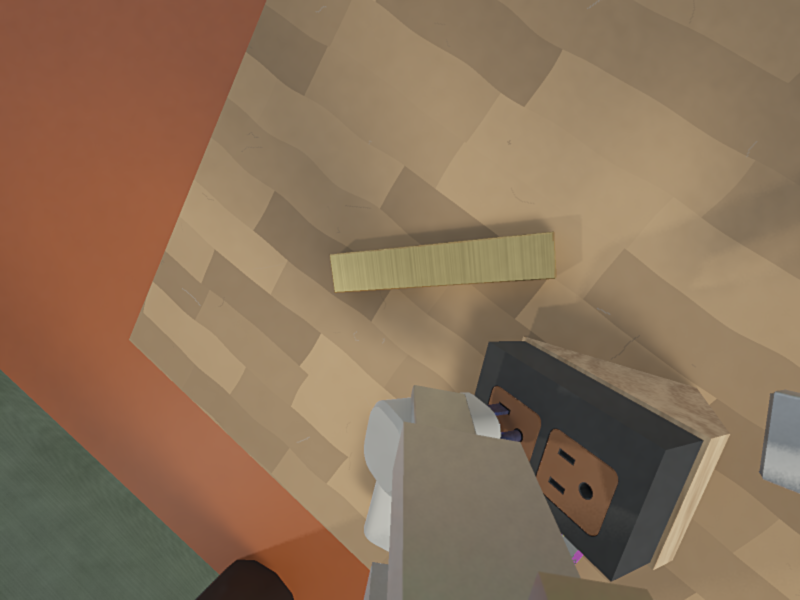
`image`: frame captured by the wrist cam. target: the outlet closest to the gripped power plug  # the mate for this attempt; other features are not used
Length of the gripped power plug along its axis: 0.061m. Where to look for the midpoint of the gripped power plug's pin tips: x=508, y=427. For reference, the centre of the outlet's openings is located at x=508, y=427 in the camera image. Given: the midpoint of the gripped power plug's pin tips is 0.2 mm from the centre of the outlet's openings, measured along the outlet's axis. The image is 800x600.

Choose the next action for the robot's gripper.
It's lined up and straight, so push it straight in.

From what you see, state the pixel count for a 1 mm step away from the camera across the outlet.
1.6

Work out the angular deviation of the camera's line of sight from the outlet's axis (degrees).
47°

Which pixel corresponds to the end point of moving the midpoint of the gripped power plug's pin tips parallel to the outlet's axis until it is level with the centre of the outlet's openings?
x=508, y=427

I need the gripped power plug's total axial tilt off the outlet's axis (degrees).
0°
